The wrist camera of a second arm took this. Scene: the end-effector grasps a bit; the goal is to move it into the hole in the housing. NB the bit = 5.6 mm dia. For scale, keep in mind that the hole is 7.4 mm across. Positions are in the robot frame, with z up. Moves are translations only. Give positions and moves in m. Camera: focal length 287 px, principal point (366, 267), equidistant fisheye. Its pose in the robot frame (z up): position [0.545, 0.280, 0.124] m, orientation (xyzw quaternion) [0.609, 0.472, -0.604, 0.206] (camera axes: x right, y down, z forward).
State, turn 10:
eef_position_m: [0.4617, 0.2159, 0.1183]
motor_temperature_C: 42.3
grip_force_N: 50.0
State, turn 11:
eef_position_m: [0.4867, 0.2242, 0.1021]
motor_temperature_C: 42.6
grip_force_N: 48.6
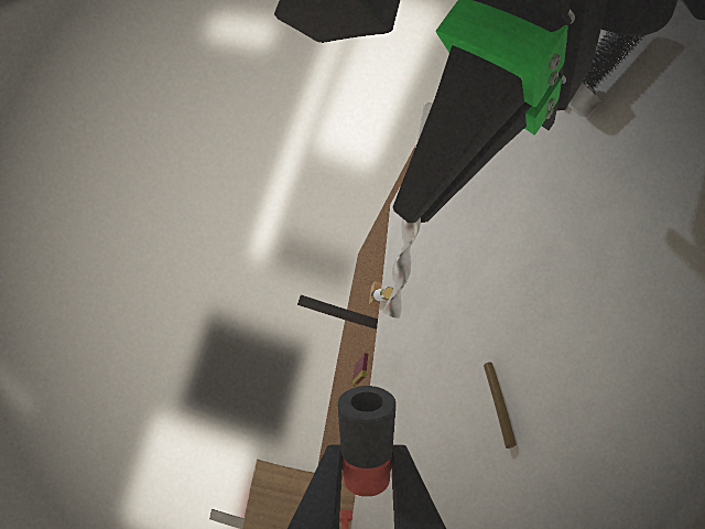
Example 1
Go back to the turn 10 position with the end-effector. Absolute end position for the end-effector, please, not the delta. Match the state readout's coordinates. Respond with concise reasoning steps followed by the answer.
Now at [0.4867, 0.2242, 0.1021]
Move by [-0.0250, -0.0083, 0.0162]
x: 0.4867 - 0.0250 = 0.4617
y: 0.2242 - 0.0083 = 0.2159
z: 0.1021 + 0.0162 = 0.1183
So: [0.4617, 0.2159, 0.1183]
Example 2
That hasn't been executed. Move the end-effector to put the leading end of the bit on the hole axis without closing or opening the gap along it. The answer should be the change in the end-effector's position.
[0.0240, 0.0195, 0.0107]
